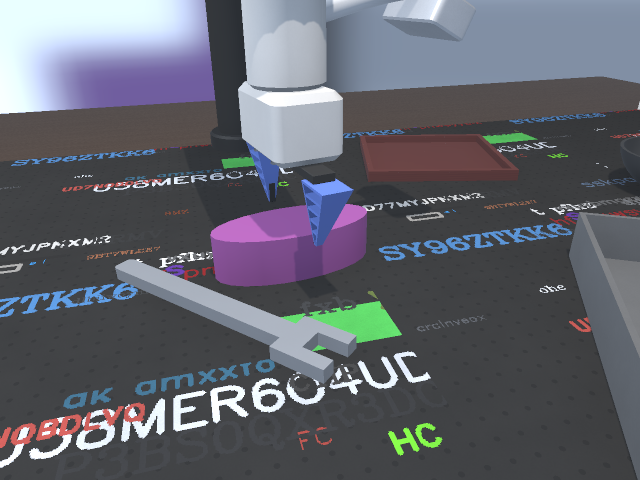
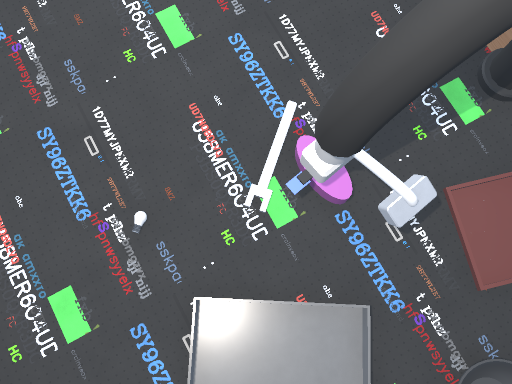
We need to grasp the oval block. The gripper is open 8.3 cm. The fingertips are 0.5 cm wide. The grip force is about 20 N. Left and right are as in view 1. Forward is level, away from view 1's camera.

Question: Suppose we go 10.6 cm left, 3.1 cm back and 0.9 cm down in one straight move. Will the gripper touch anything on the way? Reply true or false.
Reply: false
